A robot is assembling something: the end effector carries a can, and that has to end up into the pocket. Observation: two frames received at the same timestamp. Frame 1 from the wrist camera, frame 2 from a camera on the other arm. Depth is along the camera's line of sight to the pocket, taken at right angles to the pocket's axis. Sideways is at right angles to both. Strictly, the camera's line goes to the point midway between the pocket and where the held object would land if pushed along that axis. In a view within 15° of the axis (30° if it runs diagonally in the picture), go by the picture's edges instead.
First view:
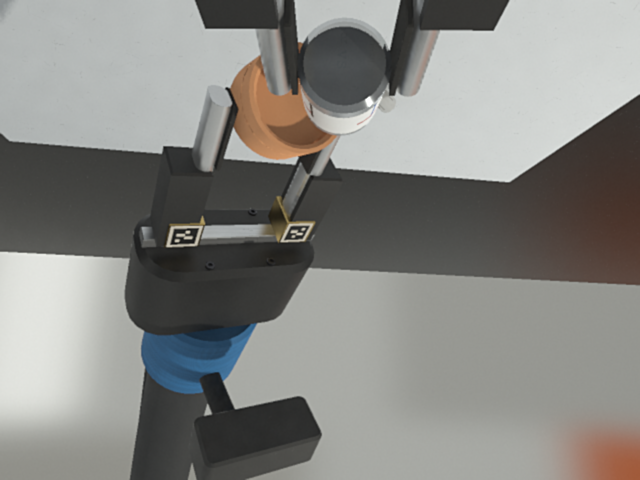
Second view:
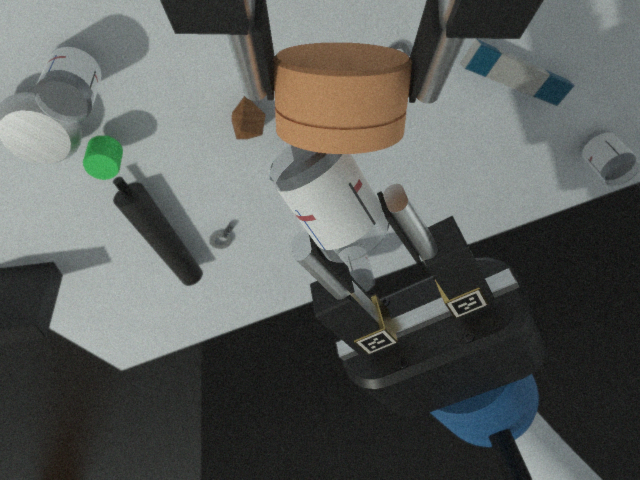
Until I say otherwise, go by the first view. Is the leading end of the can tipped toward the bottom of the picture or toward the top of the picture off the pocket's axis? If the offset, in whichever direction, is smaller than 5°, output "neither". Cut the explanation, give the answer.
Down

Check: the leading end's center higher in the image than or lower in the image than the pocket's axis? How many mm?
Lower, 6.4 mm

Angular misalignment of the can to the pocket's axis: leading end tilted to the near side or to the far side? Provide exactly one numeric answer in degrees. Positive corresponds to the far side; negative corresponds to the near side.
29

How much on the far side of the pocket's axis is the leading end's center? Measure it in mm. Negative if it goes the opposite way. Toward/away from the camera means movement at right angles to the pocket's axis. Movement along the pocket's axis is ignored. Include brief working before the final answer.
The first view: leading end at (340, 99), pocket at (300, 98)
The second view: leading end at (299, 150), pocket at (339, 129)
Let g be the gap along the axis, d the offset away from the first view's camera, and s the offset downward in the first view
s ≈ 6.4 mm
In the first view it looks 14.2 mm out along the axis: 0.52 g + 0.85 d - 0.03 s = 14.2
In the second view it looks 7.6 mm out along the axis: 0.94 g - 0.14 d + 0.31 s = 7.6
Solving: g = 7.8 mm, d = 12.2 mm
=> 12.2

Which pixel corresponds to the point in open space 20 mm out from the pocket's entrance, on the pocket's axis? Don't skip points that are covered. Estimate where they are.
(327, 85)

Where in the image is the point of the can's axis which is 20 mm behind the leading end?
(342, 85)

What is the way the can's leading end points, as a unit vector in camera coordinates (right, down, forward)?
[0.01, -0.05, 1.00]

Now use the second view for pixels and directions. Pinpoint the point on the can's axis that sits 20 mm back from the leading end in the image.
(328, 194)

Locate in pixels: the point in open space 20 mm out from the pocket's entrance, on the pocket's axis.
(337, 182)

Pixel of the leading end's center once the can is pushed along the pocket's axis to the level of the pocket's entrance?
(299, 129)

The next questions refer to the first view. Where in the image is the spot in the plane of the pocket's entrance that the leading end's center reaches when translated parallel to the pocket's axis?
(330, 103)
